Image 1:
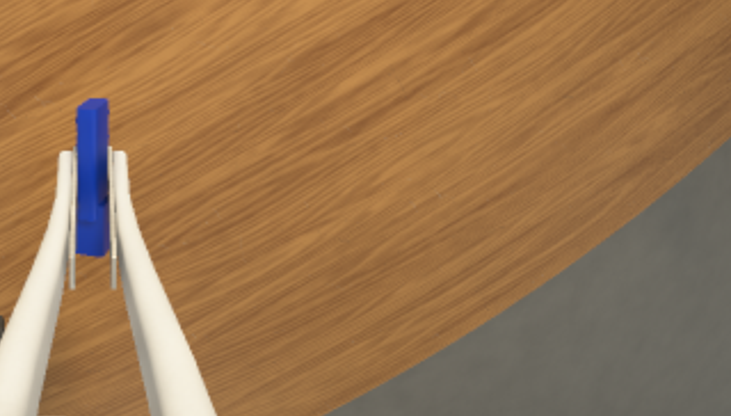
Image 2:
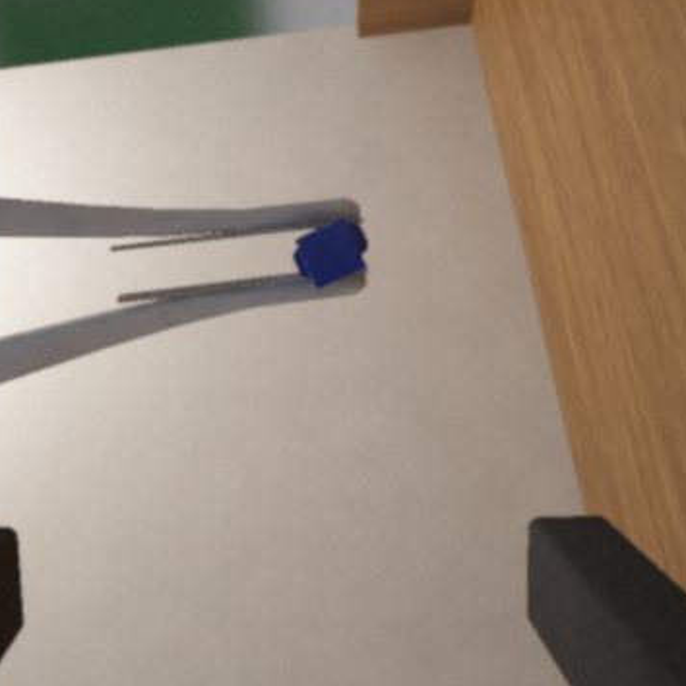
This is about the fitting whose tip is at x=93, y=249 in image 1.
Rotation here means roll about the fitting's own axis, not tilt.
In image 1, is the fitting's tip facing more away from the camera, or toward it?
Away

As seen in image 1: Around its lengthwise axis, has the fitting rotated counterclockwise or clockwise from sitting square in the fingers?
Clockwise
